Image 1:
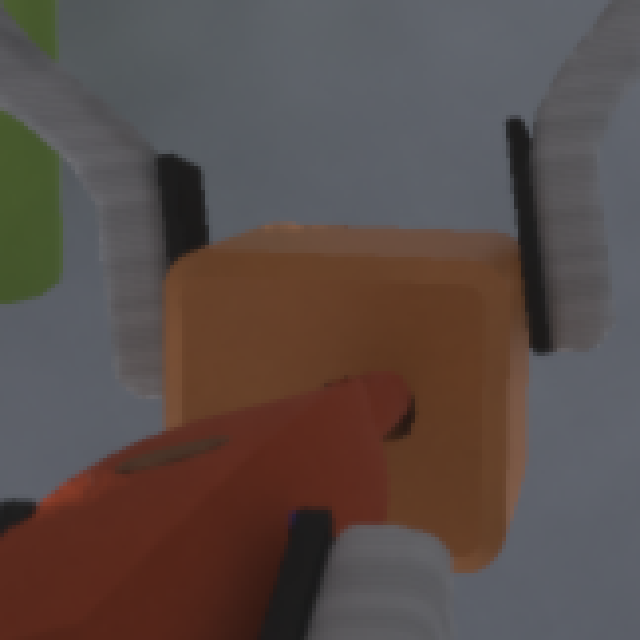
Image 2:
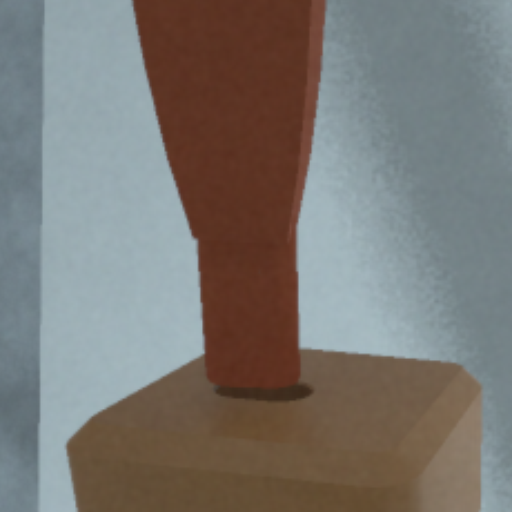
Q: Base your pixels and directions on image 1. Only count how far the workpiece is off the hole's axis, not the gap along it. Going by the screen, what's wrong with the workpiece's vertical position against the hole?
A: It's high
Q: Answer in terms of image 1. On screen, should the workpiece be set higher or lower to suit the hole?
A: lower
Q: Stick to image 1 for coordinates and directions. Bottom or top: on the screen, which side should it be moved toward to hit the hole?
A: bottom
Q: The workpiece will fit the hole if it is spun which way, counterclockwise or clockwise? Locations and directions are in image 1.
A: clockwise
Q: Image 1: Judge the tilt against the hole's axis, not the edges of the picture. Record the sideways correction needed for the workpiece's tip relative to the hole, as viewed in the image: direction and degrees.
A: Left, 2°
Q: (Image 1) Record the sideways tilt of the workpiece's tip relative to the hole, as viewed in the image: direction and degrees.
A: Right, 2°
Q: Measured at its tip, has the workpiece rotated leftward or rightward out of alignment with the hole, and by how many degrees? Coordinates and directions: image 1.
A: Rightward, 2°
